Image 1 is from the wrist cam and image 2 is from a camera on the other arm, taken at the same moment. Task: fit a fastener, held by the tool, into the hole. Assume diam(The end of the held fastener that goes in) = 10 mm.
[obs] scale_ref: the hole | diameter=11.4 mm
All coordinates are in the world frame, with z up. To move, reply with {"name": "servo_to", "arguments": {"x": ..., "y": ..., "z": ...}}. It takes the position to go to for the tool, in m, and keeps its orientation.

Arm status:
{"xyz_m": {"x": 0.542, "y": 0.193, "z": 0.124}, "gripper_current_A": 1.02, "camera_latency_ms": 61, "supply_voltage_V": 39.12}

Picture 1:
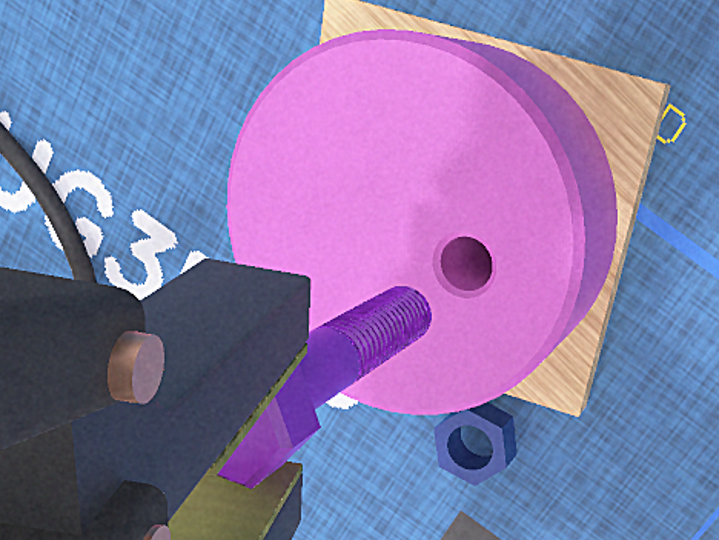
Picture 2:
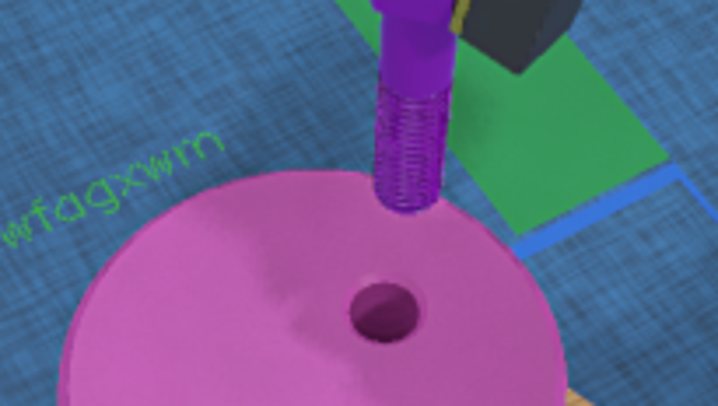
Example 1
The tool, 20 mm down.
{"name": "servo_to", "arguments": {"x": 0.542, "y": 0.193, "z": 0.104}}
